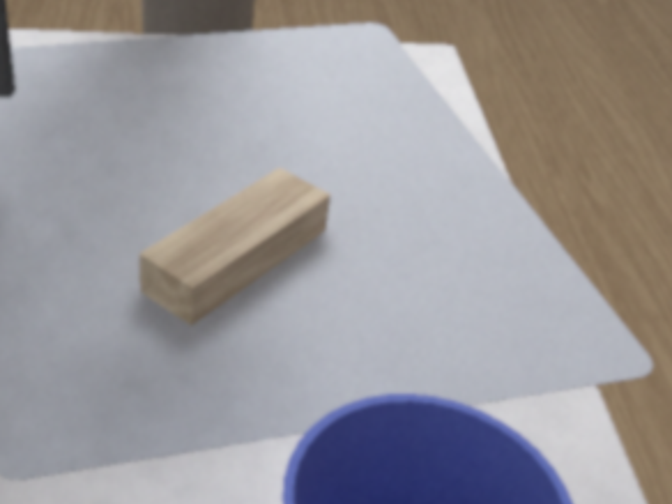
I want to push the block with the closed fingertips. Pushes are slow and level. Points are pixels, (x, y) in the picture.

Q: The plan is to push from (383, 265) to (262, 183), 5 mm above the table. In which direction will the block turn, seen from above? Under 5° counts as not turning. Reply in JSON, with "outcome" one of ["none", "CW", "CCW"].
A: {"outcome": "CCW"}
